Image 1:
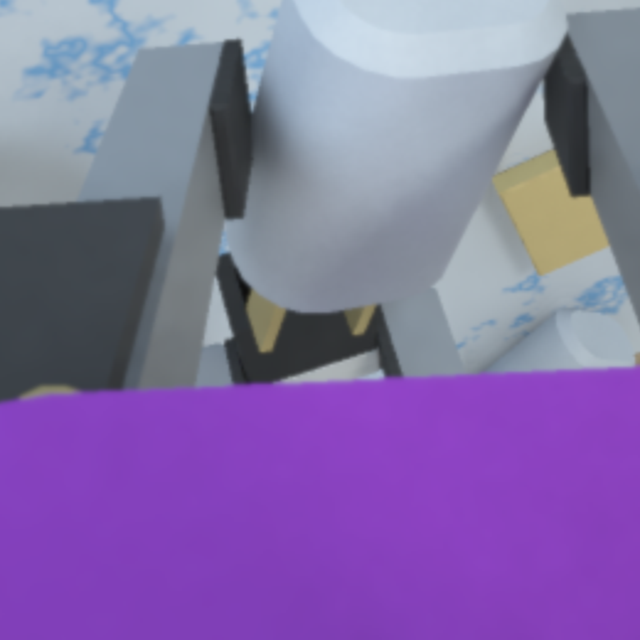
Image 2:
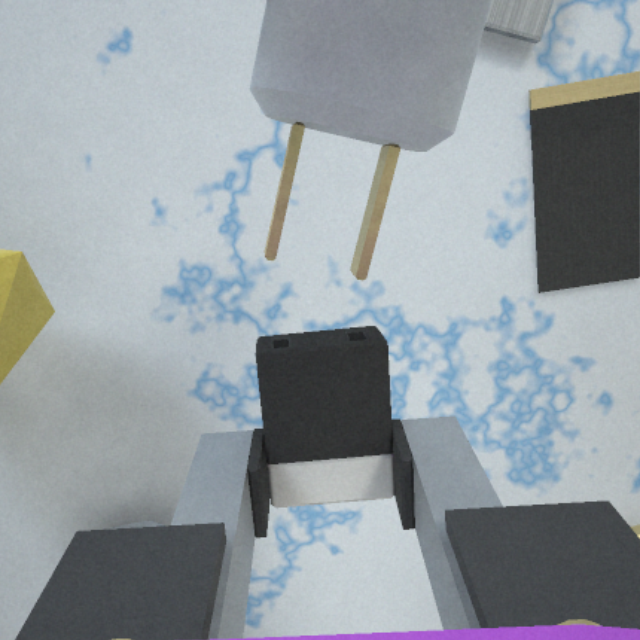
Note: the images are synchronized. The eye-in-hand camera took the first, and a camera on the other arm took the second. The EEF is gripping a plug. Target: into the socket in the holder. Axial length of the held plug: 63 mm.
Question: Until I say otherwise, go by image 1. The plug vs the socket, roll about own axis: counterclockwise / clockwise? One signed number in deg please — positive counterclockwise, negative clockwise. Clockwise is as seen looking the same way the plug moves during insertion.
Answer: 1

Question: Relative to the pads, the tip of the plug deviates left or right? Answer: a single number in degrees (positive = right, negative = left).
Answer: -18

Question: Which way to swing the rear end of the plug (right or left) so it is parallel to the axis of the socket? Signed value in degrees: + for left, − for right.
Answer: 18

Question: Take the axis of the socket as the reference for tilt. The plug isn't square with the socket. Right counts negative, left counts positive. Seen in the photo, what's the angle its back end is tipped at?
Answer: -18°

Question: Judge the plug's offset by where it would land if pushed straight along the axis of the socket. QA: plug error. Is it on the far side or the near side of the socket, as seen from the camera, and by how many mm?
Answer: Near side, 15.2 mm

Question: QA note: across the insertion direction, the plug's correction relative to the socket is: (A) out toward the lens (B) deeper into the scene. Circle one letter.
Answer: B

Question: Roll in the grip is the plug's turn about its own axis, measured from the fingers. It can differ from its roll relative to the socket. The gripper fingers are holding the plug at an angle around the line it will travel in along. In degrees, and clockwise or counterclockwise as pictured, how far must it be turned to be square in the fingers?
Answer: 18 degrees, clockwise

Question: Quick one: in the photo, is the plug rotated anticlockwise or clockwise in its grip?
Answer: It's rotated anticlockwise in its grip.
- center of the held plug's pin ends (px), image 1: (304, 322)
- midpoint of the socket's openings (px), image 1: (289, 272)
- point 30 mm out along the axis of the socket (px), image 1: (262, 157)
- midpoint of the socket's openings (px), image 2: (318, 338)
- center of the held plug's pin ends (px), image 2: (313, 267)
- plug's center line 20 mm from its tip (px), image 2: (349, 118)
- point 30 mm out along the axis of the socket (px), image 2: (304, 148)
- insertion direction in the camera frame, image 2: [0.10, 0.95, 0.29]
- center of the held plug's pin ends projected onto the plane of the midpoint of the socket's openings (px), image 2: (320, 361)
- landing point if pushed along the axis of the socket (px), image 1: (315, 368)
